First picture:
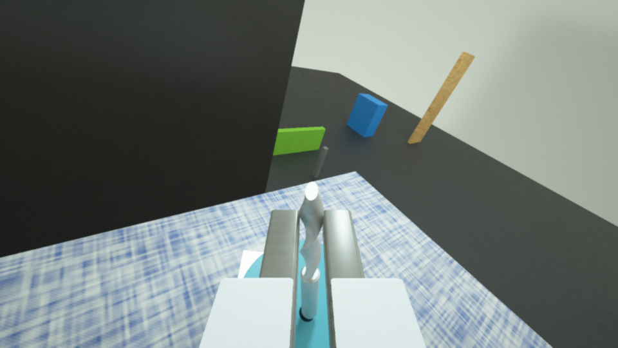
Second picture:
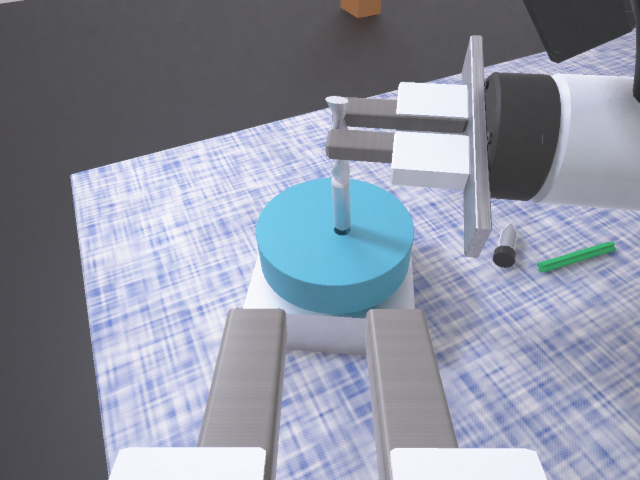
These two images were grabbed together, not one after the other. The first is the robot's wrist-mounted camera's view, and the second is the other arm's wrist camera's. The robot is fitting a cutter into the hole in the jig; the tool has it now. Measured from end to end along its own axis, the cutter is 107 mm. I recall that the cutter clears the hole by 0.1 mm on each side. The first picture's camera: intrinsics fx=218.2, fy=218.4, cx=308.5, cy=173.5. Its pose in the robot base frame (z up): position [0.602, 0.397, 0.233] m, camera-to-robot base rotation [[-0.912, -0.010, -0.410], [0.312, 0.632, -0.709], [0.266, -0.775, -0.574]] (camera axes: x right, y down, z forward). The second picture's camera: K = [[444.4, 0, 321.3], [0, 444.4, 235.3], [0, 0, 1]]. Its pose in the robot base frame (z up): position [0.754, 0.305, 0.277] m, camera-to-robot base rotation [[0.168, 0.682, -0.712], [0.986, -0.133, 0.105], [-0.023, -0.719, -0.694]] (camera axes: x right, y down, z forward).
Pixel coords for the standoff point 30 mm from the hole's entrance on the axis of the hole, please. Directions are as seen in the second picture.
[342, 194]

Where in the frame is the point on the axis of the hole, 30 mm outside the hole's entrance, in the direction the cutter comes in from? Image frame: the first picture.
[319, 292]

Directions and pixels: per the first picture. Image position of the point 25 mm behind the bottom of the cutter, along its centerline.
[309, 292]

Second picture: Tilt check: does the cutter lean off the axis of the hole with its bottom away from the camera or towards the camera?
away

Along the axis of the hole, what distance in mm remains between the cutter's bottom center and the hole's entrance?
4 mm

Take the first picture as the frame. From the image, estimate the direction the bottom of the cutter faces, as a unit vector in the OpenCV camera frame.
[-0.01, 0.80, 0.59]

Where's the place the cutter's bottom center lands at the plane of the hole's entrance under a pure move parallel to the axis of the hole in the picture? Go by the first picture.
[307, 313]

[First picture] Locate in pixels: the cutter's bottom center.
[309, 310]

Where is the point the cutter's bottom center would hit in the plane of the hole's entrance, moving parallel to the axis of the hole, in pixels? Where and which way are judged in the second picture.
[342, 229]

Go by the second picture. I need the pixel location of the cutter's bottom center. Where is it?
[342, 224]

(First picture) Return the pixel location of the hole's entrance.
[306, 312]

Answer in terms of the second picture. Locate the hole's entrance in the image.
[342, 229]

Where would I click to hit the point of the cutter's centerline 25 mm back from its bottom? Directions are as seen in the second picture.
[341, 202]

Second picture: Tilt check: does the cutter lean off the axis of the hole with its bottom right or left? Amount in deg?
right, 1.9 degrees
